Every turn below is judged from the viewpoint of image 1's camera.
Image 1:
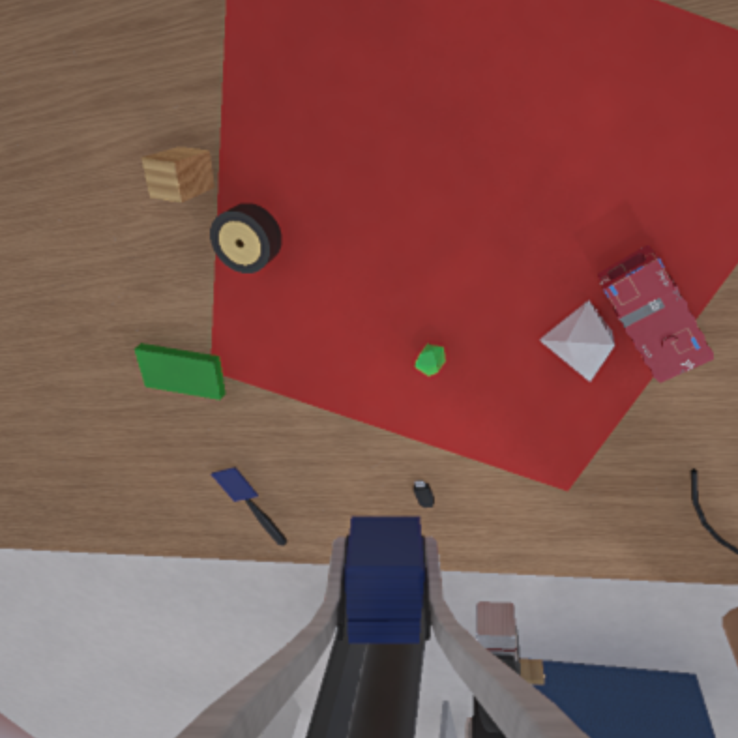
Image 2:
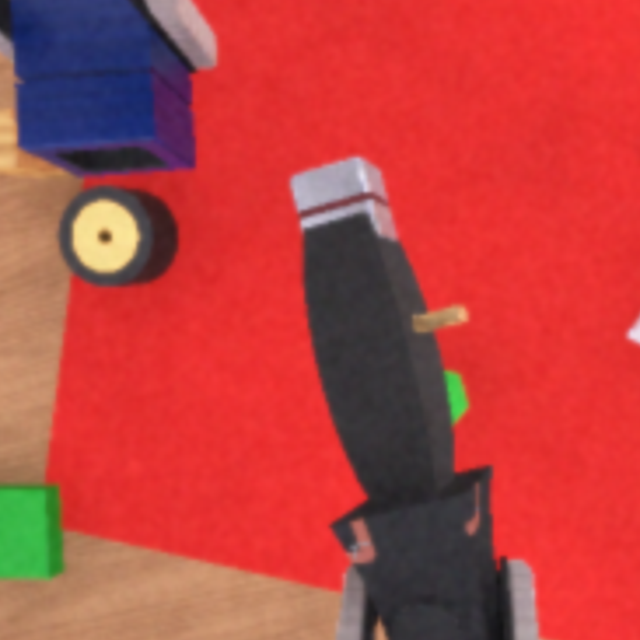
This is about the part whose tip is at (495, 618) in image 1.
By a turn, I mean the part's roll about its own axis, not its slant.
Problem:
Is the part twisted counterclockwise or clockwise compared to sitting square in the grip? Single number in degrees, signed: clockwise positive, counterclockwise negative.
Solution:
11

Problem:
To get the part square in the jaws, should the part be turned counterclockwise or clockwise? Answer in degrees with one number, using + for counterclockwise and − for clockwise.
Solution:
11
